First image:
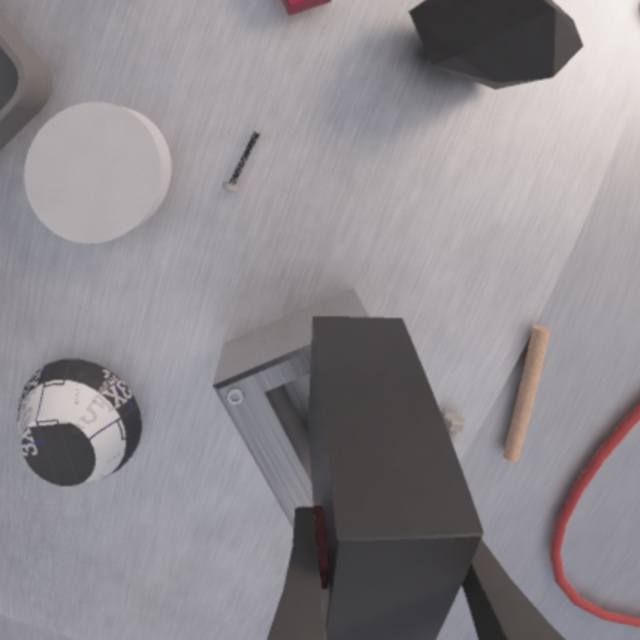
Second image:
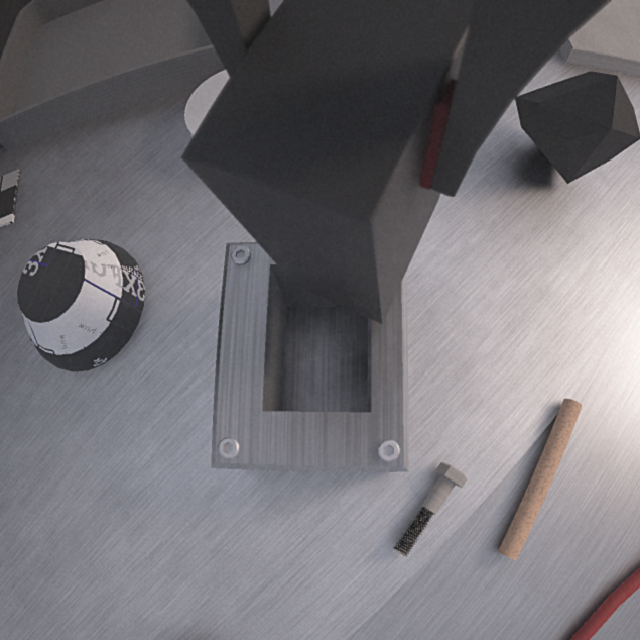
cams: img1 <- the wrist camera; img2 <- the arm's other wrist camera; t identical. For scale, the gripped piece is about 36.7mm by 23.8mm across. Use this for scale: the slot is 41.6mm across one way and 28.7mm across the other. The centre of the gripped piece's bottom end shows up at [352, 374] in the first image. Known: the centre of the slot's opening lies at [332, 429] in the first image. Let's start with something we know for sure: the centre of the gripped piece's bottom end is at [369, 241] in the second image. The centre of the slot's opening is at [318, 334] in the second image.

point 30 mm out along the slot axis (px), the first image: [341, 482]
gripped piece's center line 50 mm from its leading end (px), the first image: [378, 507]
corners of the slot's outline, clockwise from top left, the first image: [264, 392], [350, 357], [393, 462], [315, 491]
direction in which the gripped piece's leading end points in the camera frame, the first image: [0.00, -0.63, 0.78]
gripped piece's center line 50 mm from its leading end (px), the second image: [355, 148]
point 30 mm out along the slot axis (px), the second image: [308, 295]
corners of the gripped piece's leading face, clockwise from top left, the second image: [356, 166], [439, 199], [382, 324], [296, 287]
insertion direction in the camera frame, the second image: [0.00, 0.17, 0.99]
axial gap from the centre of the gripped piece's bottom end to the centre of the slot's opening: 13.5 mm
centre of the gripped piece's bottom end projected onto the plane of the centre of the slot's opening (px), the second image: [367, 262]
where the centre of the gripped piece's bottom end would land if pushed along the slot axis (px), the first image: [346, 357]

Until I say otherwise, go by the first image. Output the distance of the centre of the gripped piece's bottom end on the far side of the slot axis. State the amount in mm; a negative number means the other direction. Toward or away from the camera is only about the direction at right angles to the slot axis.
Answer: -23.1

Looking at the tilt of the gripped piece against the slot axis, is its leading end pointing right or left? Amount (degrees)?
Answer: right, 3 degrees

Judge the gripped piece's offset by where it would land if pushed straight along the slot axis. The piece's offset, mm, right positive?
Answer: 9.7 mm

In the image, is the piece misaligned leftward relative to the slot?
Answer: No

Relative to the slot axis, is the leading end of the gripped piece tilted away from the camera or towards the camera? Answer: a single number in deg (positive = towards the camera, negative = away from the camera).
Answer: 10

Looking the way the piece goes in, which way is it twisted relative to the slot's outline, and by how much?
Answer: Clockwise, 24°

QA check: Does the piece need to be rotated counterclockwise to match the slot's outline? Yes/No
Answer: Yes
